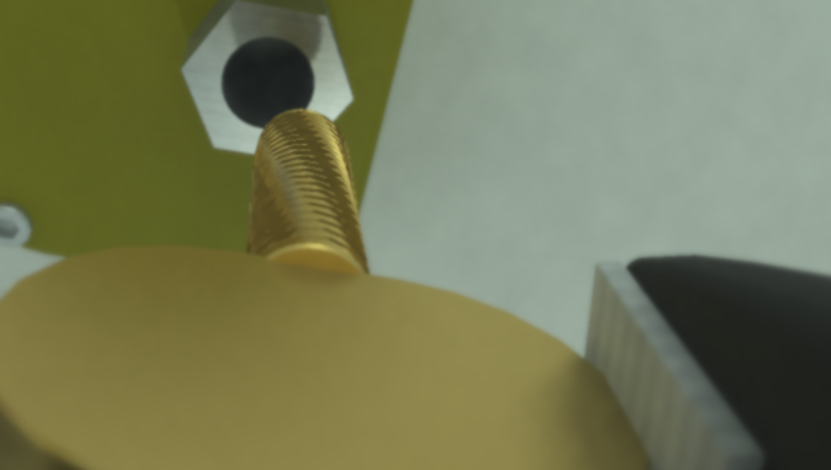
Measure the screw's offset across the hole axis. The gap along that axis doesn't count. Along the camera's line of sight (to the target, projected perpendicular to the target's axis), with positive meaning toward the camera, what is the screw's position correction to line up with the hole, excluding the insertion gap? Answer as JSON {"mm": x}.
{"mm": 3}
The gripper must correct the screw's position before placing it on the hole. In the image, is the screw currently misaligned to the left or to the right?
To the right
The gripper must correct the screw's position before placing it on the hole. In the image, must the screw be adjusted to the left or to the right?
To the left
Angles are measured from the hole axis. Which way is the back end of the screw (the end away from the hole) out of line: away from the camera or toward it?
Toward it
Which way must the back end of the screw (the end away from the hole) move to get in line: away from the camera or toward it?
Away from the camera
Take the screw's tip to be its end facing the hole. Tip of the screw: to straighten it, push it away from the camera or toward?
Toward
